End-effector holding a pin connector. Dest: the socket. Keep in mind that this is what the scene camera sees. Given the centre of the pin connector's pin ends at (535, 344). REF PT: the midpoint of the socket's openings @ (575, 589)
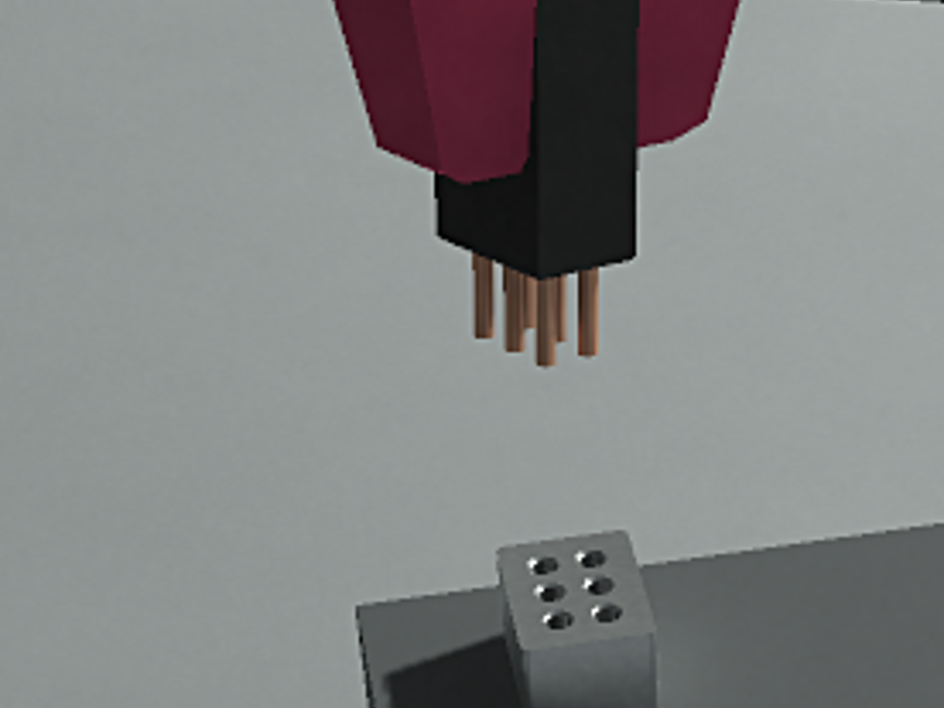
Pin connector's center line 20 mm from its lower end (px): (534, 44)
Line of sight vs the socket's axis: 55 deg
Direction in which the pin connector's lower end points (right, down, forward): [-0.01, 0.86, 0.51]
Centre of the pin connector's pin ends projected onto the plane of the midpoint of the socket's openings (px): (557, 604)
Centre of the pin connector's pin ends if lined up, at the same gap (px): (554, 329)

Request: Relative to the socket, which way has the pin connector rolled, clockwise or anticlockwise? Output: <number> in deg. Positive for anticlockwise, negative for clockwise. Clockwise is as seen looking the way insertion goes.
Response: 29

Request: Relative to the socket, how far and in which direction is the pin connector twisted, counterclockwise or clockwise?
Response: It's twisted 29° counterclockwise.

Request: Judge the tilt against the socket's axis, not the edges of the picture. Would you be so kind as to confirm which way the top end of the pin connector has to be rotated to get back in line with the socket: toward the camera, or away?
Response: Toward

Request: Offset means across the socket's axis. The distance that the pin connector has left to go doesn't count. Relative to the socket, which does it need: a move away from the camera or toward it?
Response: away

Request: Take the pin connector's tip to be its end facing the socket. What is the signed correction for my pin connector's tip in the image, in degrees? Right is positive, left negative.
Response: 4°
